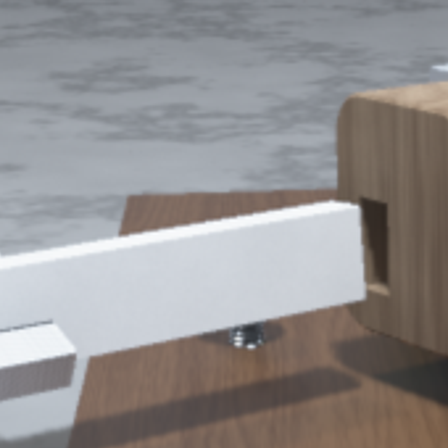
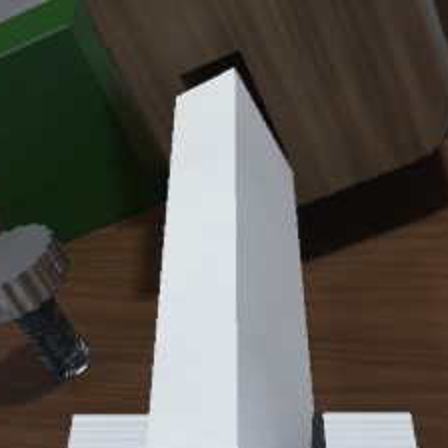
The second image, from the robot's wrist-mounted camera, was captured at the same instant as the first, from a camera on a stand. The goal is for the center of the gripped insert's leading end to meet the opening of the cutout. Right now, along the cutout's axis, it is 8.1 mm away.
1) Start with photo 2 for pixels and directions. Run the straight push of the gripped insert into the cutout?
No. Roll the gripped insert 4° clockwise, as seen from its rear end. Then push it straight in.
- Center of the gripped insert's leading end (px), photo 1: [348, 250]
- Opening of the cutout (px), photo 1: [374, 245]
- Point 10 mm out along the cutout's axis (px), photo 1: [342, 251]
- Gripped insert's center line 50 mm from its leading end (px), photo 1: [176, 282]
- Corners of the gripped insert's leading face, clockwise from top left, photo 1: [331, 201], [358, 206], [365, 298], [338, 292]
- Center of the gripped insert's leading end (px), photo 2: [235, 135]
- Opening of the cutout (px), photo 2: [235, 117]
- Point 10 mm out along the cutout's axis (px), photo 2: [235, 140]
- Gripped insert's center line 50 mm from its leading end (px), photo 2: [237, 278]
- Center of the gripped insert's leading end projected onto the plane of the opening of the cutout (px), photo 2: [235, 117]
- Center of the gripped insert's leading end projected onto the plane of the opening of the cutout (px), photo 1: [374, 245]
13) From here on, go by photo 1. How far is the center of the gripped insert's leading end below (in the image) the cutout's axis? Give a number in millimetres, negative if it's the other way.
-0.1
